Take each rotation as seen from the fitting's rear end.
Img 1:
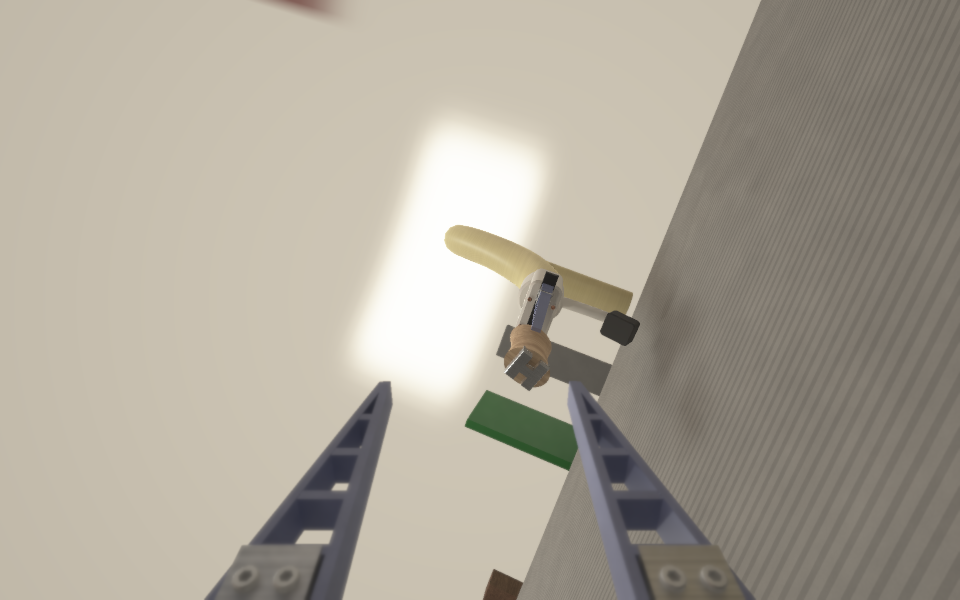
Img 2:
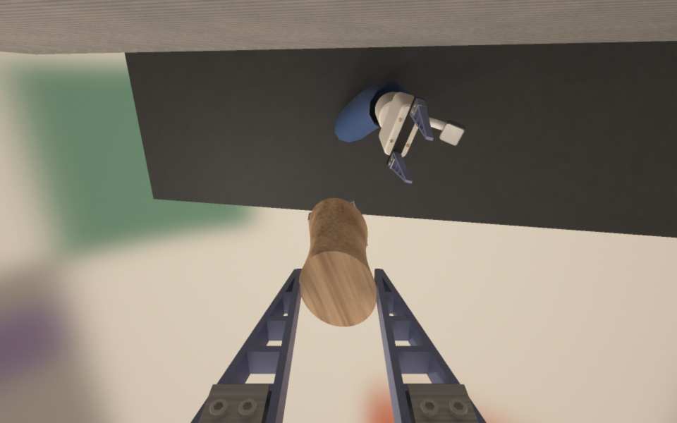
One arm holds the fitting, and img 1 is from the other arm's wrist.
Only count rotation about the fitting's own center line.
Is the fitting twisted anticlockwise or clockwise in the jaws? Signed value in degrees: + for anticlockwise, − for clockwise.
+19
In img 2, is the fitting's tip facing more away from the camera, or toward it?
Away
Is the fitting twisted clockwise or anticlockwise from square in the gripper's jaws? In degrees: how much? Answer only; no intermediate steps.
Anticlockwise, 19°
